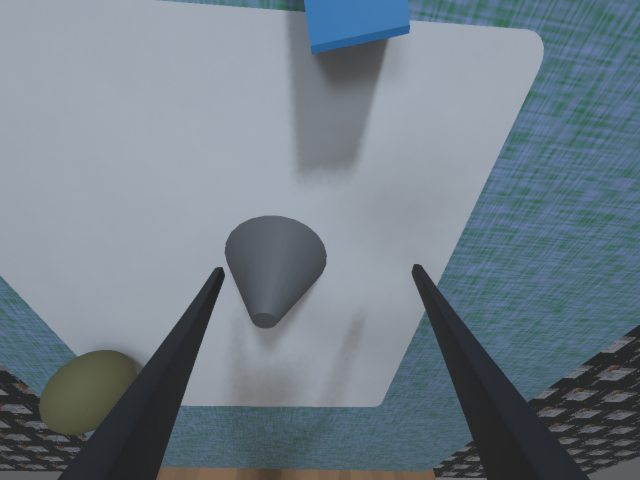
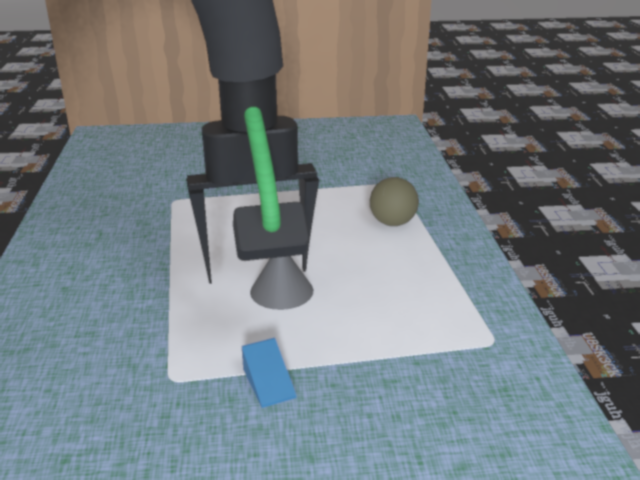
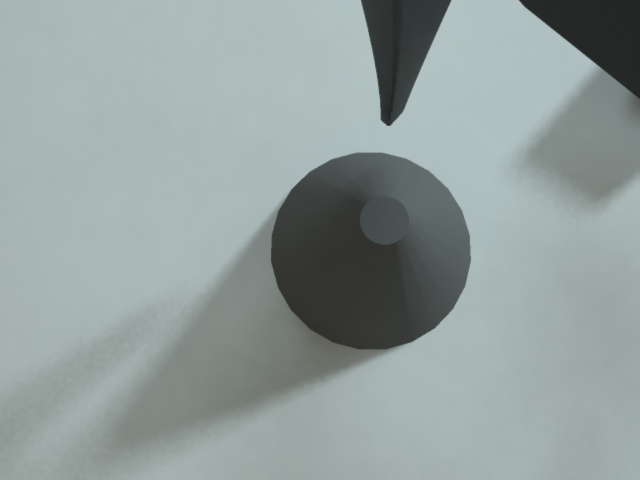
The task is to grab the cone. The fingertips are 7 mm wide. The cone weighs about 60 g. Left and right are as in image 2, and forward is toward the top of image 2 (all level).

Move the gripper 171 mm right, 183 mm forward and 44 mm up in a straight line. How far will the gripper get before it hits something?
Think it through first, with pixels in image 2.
Path of the gripper's tip: [257, 276] to [415, 158]
Height above the table: 39 mm to 83 mm
Nothing is in the way.
Answer: All the way
